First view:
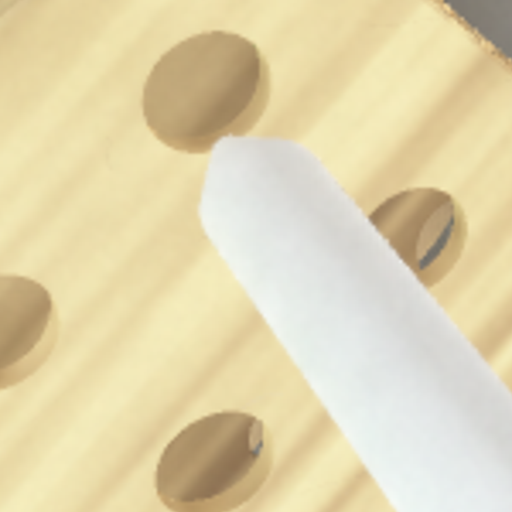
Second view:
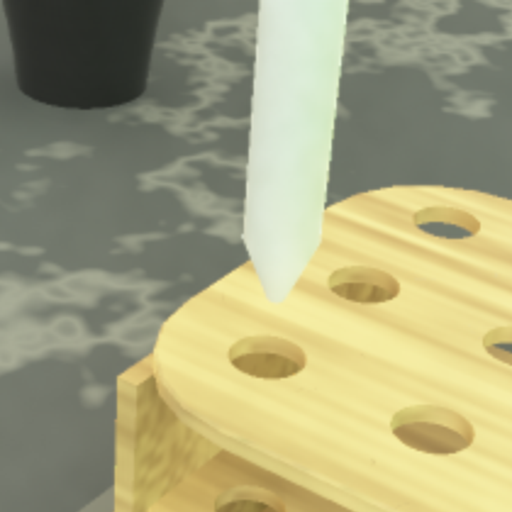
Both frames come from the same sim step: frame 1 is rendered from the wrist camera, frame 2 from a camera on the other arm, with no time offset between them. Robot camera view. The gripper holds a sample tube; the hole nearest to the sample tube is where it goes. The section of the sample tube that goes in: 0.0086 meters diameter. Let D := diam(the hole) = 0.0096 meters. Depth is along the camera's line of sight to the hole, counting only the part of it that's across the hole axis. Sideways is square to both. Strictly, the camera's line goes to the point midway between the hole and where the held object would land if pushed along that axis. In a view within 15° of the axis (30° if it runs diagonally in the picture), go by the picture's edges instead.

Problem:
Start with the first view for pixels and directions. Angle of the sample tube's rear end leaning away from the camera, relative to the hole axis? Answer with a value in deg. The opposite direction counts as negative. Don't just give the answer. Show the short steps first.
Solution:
If it were straight, the sample tube would be seen about 33° from end-on
It's seen about 31° from end-on
Its rear end leans 33 - 31 = 2° toward the camera, so its tip points away from the camera
So: -2
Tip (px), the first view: (227, 150)
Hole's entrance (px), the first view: (207, 93)
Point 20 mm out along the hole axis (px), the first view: (312, 220)
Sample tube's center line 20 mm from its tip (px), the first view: (329, 285)
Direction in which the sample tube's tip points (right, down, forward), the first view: [-0.48, -0.37, 0.80]
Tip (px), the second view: (276, 297)
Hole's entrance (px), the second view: (267, 356)
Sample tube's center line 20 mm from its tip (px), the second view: (291, 134)
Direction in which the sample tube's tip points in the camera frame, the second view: [-0.01, 0.71, 0.70]
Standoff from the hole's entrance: 9.2 mm
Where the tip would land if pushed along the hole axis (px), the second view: (268, 365)
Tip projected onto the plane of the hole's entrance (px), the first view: (182, 94)
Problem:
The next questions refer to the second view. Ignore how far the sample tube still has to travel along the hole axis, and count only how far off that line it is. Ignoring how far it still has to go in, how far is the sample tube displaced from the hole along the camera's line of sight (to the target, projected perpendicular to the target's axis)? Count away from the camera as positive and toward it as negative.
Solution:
-1.8 mm
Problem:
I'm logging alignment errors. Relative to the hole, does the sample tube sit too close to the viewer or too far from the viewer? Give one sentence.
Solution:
It sits too close to the viewer.
